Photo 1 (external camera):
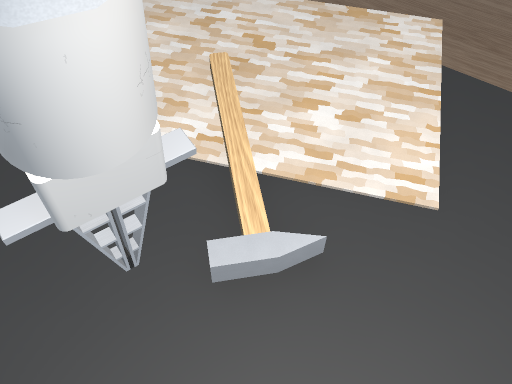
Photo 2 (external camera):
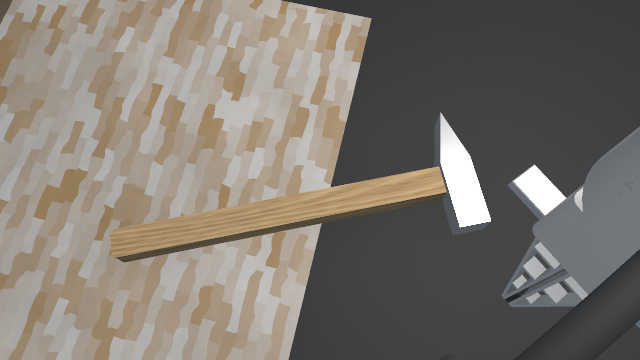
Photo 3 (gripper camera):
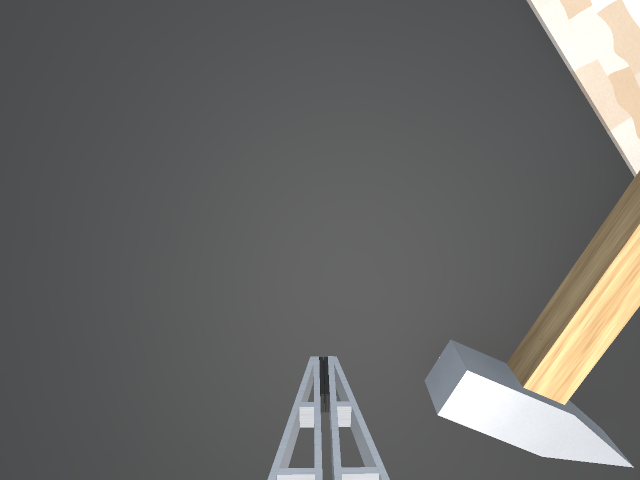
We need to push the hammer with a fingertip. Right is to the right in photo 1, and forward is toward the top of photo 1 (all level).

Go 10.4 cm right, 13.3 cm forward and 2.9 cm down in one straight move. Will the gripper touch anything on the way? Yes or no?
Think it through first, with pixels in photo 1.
Path of the gripper's tip: (130, 263) to (275, 153)
Height above the table: 3.2 cm to 0.2 cm
After 10.3 cm, a finger hits the hammer at (234, 188).
Answer: Yes
